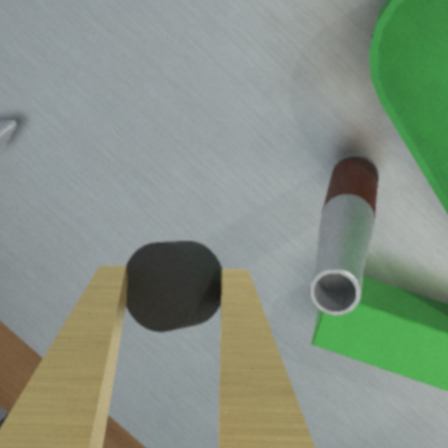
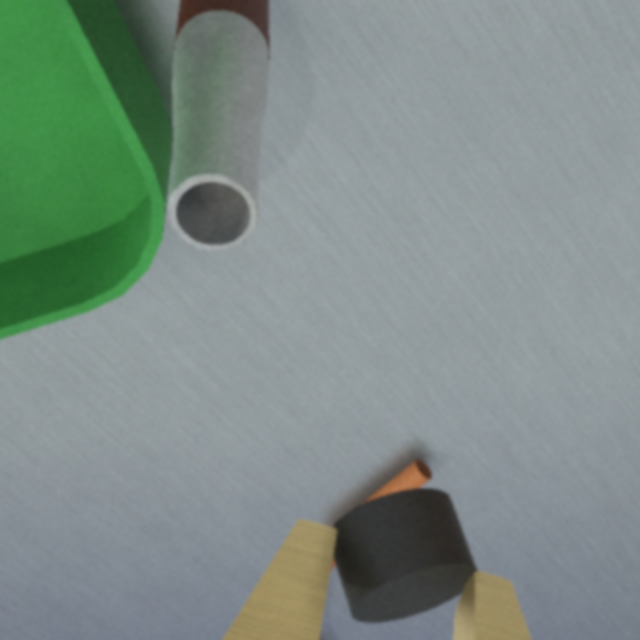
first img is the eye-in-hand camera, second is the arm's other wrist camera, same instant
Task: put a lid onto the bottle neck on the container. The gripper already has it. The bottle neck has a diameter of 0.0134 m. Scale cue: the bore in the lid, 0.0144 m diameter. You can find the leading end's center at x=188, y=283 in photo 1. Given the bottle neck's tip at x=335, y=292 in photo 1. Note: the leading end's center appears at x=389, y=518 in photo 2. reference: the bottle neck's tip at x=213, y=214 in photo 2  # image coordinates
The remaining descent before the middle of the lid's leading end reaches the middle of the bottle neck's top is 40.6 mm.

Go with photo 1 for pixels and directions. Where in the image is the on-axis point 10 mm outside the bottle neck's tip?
x=332, y=309

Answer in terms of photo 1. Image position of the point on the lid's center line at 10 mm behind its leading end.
x=163, y=286

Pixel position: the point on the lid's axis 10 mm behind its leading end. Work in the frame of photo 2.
x=411, y=582

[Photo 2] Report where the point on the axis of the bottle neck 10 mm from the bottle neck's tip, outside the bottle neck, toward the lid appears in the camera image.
x=211, y=250

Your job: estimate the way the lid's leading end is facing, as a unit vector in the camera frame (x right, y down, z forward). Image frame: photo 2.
[-0.33, -0.85, 0.40]

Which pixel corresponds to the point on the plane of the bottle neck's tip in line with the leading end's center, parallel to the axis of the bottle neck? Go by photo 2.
x=371, y=345

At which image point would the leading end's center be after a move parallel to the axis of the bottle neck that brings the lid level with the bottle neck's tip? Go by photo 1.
x=224, y=217

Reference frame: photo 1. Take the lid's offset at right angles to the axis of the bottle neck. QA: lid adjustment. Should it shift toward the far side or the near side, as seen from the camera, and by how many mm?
Far side, 10 mm

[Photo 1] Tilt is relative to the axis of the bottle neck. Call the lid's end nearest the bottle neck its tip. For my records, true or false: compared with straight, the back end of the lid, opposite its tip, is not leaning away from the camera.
True

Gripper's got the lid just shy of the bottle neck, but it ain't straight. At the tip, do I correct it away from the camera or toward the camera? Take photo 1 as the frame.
Toward

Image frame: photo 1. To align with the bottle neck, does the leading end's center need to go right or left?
Right

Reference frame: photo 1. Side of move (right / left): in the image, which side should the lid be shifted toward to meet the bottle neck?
Right

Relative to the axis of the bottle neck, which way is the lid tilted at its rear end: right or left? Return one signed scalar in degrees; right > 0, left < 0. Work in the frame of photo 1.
-23

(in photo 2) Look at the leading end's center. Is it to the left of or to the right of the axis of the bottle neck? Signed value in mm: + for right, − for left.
24

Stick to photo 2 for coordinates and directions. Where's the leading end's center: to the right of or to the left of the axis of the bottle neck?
Right
